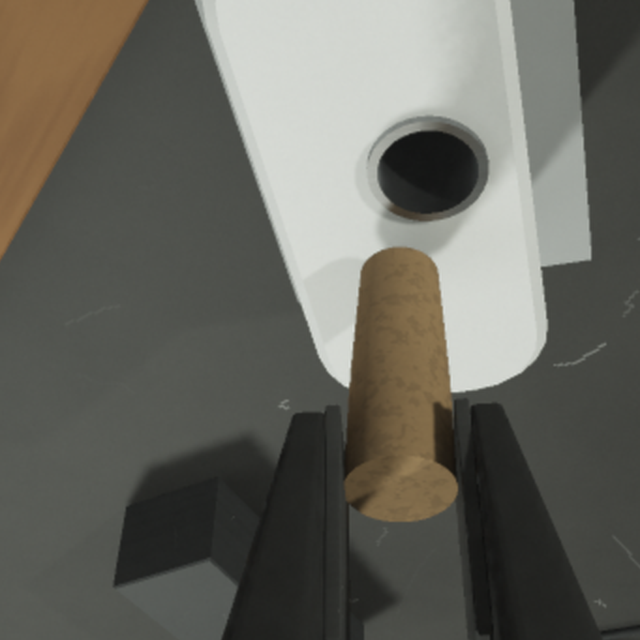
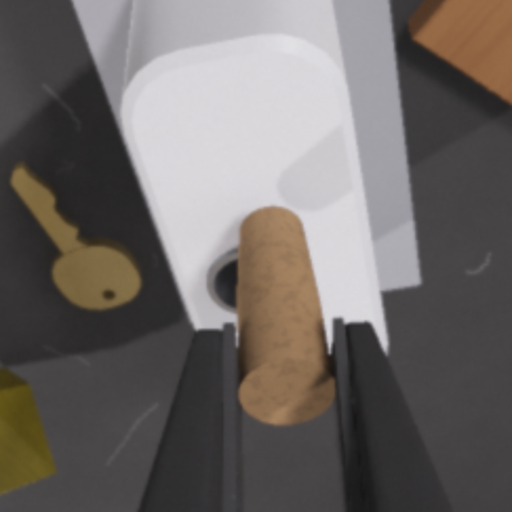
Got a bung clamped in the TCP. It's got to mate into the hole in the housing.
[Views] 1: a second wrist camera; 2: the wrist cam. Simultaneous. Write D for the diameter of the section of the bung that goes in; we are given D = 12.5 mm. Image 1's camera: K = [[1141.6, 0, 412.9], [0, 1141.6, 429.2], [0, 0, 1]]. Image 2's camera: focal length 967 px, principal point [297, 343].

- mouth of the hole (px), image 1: [427, 173]
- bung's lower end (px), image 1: [399, 276]
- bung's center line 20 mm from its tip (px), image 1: [400, 389]
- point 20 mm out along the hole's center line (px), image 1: [434, 280]
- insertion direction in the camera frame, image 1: [-0.03, -0.76, 0.65]
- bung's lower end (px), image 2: [271, 232]
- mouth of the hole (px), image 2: [250, 284]
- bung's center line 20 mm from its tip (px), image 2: [280, 316]
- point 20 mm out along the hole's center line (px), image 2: [254, 369]
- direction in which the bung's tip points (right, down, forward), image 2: [-0.08, -0.70, 0.71]
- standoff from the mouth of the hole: 3.3 mm
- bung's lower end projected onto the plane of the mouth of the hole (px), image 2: [270, 219]
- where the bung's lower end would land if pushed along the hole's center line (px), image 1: [399, 259]
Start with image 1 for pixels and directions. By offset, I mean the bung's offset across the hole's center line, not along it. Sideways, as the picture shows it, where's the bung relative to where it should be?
Too far left
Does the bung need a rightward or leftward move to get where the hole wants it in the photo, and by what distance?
Rightward, 4.3 mm
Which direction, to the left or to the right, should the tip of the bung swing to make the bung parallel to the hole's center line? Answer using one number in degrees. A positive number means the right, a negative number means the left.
-1.1
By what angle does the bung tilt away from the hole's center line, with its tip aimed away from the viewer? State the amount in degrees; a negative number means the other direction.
-1.8
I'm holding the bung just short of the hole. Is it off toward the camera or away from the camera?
It's off away from the camera.
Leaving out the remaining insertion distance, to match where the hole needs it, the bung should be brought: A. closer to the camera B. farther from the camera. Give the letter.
A
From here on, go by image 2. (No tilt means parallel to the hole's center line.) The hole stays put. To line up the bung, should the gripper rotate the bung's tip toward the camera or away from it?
Rotate the tip 1.8° toward the camera.
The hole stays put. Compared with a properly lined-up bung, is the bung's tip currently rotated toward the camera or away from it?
The tip is rotated 1.8° away from the camera.
